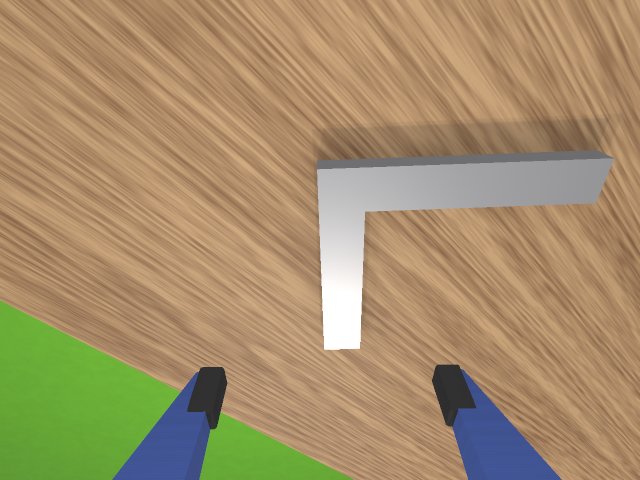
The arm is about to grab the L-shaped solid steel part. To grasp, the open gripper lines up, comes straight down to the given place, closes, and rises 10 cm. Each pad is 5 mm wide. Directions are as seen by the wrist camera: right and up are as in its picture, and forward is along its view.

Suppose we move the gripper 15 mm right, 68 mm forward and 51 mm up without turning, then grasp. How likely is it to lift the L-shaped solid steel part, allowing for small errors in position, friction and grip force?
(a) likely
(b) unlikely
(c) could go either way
c

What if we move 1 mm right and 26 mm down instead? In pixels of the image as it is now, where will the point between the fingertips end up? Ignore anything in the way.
(332, 460)

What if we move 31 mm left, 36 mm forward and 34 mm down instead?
(249, 425)

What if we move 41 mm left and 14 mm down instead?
(192, 421)

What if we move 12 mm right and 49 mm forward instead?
(353, 331)

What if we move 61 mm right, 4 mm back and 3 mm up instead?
(542, 367)

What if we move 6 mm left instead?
(310, 373)

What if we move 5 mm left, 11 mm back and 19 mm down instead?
(312, 461)

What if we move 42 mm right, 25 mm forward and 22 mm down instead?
(442, 408)
